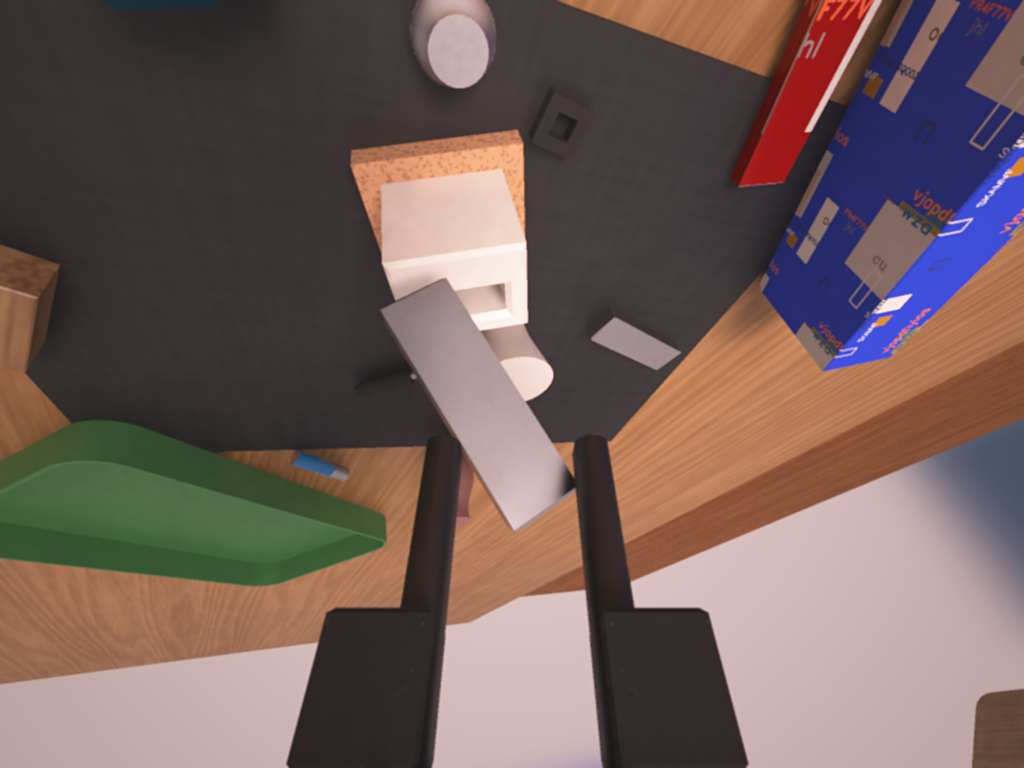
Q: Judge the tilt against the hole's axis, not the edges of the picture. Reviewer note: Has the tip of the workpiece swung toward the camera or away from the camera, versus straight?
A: The tip has swung 24° toward the camera.

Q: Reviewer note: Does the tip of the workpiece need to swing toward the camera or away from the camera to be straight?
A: The tip needs to swing 24° away from the camera.

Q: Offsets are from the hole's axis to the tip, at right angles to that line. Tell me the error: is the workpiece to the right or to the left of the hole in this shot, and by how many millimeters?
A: To the left, 18 millimeters

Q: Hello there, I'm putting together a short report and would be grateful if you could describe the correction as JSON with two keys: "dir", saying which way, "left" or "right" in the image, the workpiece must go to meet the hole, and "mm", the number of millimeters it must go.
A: {"dir": "right", "mm": 18}

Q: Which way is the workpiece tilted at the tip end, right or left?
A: Left

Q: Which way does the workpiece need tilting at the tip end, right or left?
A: Right

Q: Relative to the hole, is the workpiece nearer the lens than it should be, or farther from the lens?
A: Nearer

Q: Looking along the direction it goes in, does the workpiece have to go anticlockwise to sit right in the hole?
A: Yes

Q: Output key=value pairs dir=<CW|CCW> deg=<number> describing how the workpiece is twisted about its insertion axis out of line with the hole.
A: dir=CW deg=3

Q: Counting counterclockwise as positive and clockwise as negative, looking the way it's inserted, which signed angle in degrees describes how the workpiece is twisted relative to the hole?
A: -3°
